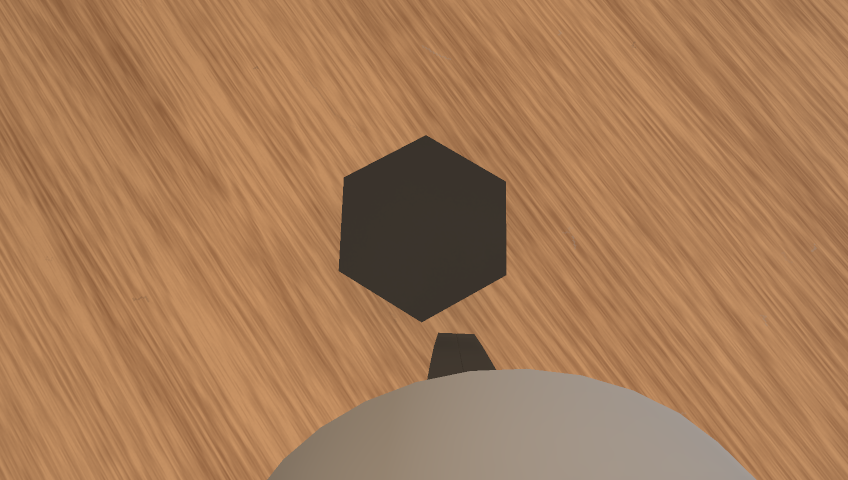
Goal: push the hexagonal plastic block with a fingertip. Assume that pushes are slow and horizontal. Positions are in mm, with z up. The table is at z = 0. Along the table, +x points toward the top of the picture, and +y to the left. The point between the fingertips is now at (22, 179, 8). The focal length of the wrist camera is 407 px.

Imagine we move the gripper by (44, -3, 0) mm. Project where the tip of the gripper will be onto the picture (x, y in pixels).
(462, 215)

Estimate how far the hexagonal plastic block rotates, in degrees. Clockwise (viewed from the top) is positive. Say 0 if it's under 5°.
-27

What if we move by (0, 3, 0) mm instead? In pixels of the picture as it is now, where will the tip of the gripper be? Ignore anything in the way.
(447, 341)
